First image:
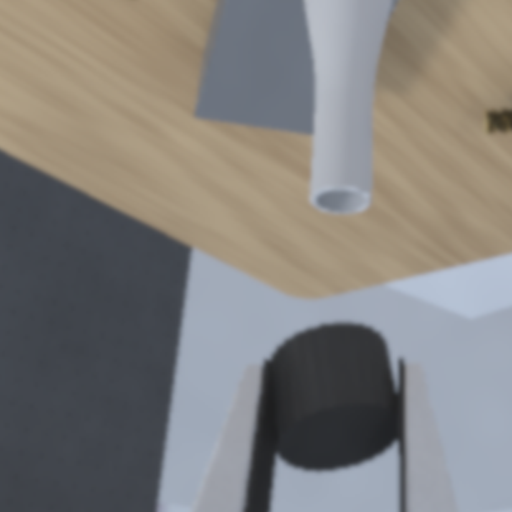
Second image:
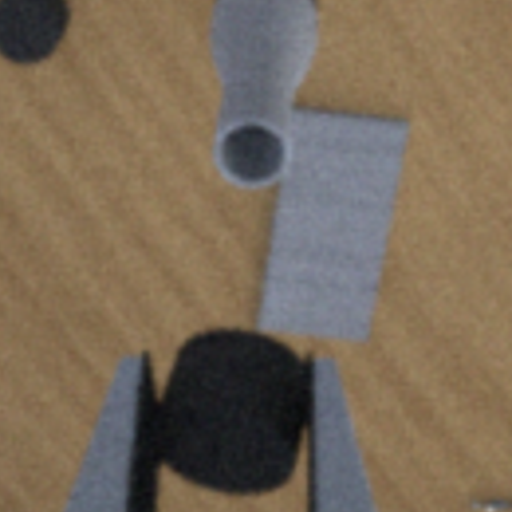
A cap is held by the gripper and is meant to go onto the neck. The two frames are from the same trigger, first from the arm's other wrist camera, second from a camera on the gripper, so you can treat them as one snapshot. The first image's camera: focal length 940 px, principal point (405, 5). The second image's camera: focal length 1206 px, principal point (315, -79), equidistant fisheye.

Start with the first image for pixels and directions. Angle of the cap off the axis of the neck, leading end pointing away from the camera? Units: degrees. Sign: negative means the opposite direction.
14.8

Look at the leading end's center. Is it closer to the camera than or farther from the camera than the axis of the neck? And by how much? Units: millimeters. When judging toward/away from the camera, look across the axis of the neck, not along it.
Closer, 15.0 mm

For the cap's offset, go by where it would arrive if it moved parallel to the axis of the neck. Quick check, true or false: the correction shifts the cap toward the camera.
False

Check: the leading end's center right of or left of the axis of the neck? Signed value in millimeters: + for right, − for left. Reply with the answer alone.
-1.0

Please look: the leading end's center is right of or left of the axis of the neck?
Left

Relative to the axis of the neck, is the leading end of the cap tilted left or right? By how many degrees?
Left, 9.9 degrees

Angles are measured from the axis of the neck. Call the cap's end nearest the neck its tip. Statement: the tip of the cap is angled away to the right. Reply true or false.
false
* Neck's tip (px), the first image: (340, 201)
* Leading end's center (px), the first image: (328, 357)
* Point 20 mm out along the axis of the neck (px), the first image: (336, 317)
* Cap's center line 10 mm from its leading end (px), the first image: (338, 426)
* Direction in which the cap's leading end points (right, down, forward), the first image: [-0.20, -0.61, 0.77]
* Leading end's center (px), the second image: (244, 376)
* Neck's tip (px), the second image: (251, 153)
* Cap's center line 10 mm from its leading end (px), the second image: (224, 440)
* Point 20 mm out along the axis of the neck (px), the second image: (245, 222)
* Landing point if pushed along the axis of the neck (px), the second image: (254, 250)
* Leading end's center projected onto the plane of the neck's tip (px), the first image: (336, 159)

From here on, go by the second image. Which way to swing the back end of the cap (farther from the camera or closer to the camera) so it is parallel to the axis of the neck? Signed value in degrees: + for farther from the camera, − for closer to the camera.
-15.0
